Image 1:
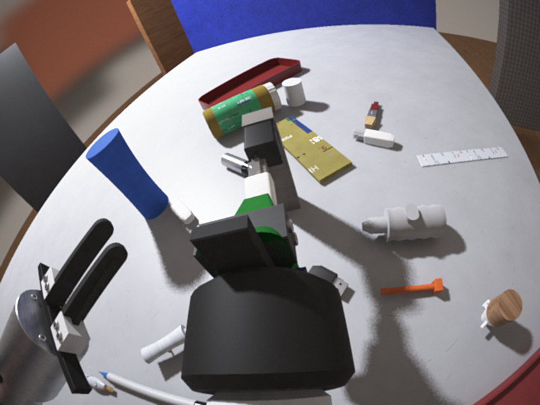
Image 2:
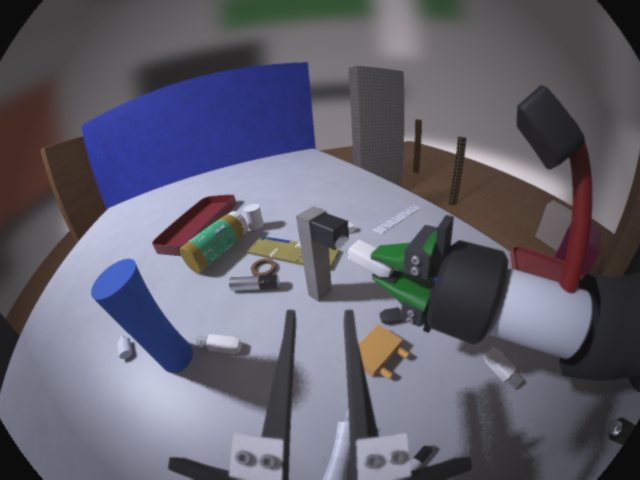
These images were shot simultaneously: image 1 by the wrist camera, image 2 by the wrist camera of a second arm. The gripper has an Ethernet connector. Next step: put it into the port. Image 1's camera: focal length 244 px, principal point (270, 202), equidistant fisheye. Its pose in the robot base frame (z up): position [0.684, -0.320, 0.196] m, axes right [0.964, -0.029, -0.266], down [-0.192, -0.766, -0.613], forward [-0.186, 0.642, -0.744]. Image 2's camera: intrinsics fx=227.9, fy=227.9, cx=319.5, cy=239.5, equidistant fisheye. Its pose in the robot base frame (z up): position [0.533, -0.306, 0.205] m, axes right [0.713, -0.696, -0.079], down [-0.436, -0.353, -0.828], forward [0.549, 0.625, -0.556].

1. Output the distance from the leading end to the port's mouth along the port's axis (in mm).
2.2 mm

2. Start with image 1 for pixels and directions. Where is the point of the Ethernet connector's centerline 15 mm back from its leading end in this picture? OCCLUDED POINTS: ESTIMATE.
(259, 180)

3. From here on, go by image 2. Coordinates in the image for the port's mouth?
(341, 235)

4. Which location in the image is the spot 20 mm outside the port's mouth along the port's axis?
(360, 243)

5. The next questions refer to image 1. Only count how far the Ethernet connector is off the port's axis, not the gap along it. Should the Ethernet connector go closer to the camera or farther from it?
Closer

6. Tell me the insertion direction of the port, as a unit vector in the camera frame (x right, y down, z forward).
[-0.08, -0.76, 0.65]

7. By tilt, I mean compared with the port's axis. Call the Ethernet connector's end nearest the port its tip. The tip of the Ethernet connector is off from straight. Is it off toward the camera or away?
toward

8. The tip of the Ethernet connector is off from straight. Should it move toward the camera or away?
away

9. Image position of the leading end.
(257, 163)

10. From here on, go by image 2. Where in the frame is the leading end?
(339, 241)

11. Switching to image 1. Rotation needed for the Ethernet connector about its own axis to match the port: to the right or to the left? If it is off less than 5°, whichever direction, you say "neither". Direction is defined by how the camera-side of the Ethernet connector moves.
neither

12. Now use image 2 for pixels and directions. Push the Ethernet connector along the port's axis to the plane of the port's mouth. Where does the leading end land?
(337, 240)

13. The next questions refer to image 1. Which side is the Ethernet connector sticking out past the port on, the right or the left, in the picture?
left

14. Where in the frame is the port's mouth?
(264, 156)

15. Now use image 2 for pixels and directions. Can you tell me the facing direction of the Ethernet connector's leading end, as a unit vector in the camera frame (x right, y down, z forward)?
[-0.74, -0.42, 0.53]

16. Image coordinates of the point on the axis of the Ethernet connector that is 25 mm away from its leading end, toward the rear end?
(363, 254)

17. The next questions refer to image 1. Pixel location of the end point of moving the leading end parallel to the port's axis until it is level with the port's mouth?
(257, 161)

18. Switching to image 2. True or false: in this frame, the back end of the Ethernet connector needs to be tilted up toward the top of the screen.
True

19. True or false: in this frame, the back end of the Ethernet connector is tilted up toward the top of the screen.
False
